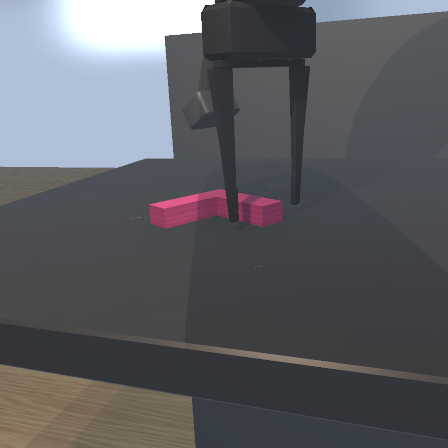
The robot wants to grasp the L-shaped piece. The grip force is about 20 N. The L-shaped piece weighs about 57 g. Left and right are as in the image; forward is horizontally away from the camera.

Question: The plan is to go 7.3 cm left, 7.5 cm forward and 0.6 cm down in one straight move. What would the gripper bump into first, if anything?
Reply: The L-shaped piece
